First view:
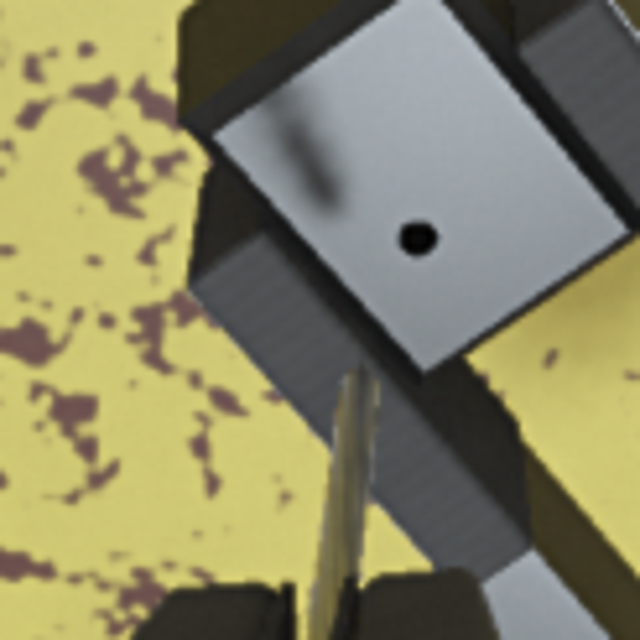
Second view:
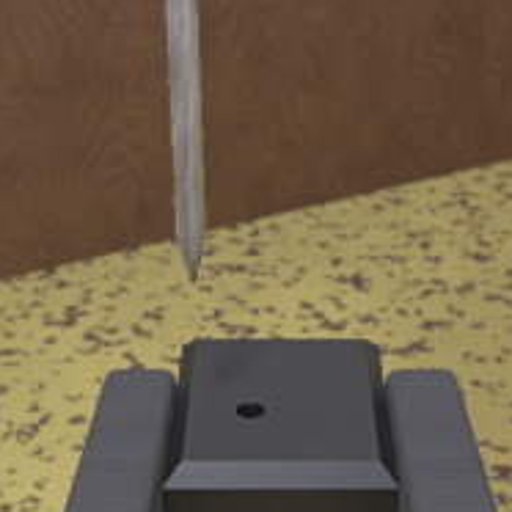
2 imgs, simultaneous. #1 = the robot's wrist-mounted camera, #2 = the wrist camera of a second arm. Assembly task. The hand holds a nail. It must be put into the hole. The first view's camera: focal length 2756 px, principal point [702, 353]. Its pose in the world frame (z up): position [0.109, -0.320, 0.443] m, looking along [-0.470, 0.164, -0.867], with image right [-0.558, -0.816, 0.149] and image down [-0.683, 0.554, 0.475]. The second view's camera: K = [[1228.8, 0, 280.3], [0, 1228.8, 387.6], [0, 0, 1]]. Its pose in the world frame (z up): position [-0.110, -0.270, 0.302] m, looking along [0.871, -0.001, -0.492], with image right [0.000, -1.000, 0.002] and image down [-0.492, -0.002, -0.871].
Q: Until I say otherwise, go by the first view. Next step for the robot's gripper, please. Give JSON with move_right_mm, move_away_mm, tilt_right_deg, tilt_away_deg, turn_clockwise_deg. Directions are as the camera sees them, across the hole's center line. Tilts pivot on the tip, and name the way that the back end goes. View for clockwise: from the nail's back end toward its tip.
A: {"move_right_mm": 5.9, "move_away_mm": -2.6, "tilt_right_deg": 5, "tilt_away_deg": 7, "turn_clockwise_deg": 0}
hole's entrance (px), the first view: [417, 238]
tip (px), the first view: [362, 365]
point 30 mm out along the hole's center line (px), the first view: [443, 413]
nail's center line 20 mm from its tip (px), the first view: [350, 471]
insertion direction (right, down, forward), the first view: [-0.16, -0.49, 0.86]
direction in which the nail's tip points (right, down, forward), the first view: [-0.07, -0.39, 0.92]
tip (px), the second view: [193, 283]
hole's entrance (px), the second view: [250, 410]
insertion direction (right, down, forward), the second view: [0.00, 0.86, 0.50]
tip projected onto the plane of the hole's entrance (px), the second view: [198, 406]
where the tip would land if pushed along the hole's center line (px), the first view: [353, 272]
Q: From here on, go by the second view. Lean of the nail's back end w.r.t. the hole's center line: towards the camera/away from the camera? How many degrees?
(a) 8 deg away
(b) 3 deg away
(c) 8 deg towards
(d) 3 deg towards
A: a
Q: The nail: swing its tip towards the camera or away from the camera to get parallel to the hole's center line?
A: away
